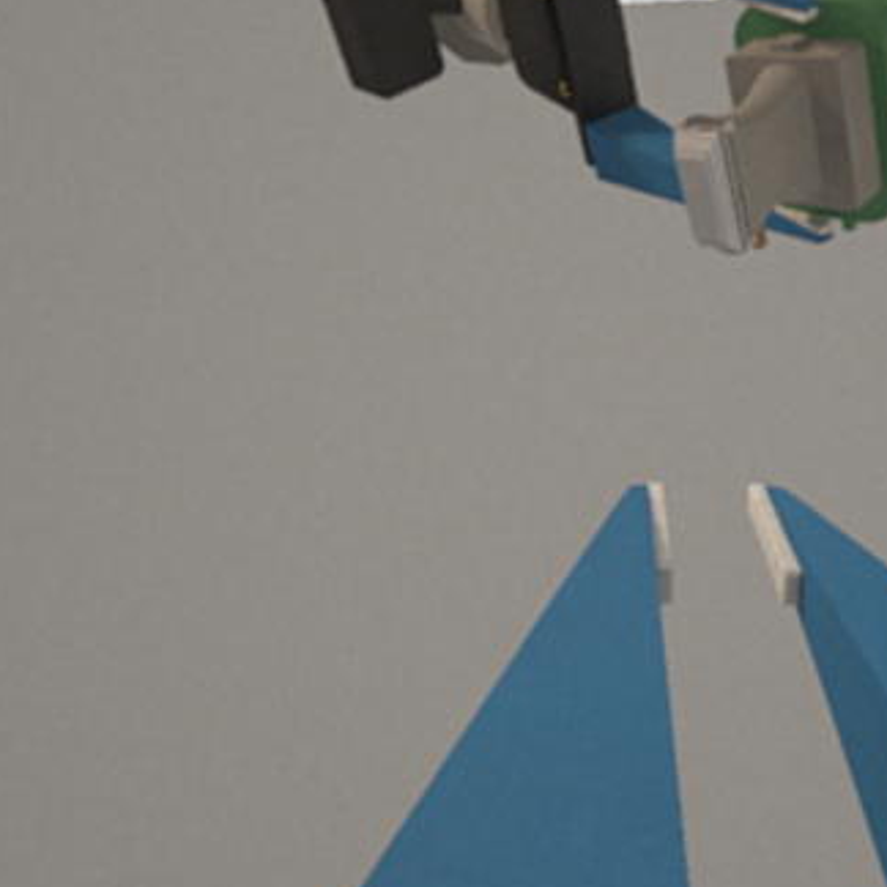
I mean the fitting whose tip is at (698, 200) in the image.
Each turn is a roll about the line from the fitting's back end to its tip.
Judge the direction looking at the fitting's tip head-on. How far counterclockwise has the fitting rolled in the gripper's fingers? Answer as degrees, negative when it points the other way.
6
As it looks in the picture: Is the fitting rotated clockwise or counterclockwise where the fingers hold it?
Counterclockwise
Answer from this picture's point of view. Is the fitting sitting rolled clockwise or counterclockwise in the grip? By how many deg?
6 deg counterclockwise
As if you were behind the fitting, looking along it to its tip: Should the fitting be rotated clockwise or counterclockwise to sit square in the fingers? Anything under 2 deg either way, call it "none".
Counterclockwise
